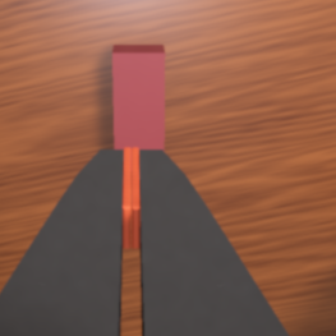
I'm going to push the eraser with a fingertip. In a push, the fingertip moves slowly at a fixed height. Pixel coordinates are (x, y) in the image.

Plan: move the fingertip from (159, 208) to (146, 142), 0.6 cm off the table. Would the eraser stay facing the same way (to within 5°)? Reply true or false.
true
